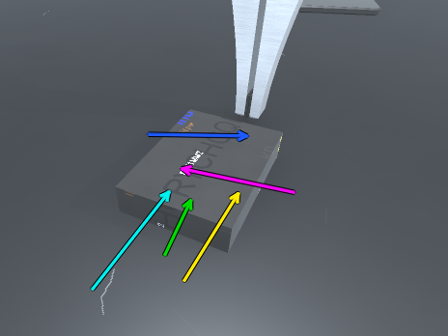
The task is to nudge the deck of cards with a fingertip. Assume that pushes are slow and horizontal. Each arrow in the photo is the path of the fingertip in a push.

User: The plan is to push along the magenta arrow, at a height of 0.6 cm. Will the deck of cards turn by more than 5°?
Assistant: No

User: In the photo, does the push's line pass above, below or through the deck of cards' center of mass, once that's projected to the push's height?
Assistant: Through it

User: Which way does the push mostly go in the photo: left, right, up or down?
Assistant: left

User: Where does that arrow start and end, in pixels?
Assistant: From (293, 192) to (182, 168)
